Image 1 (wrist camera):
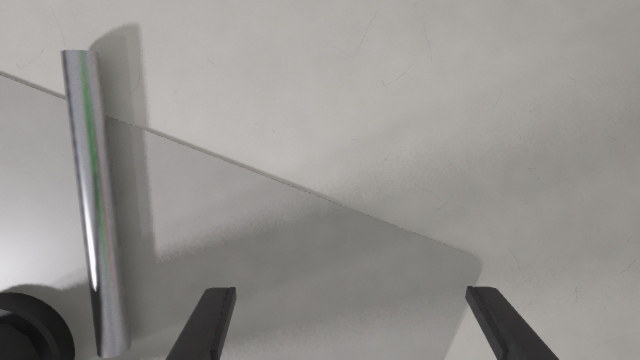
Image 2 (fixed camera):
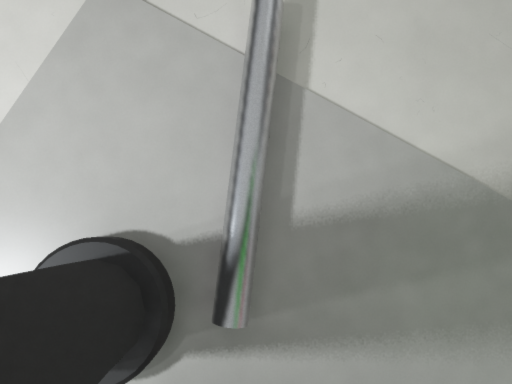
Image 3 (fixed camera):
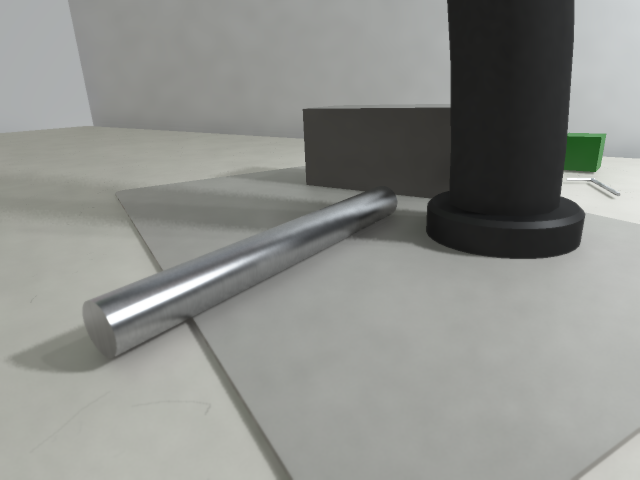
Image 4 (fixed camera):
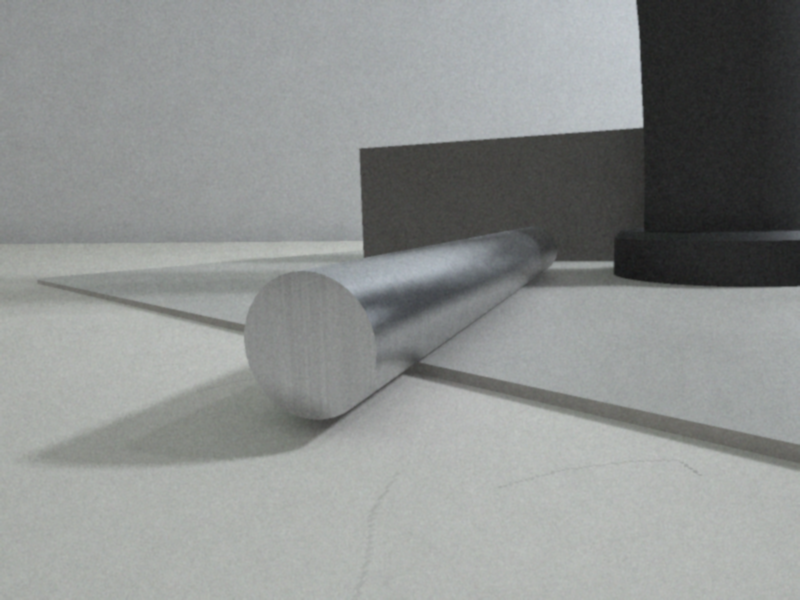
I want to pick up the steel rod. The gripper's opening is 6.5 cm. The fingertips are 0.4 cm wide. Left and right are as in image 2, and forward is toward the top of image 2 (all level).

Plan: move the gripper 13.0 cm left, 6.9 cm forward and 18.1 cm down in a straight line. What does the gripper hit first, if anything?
The steel rod
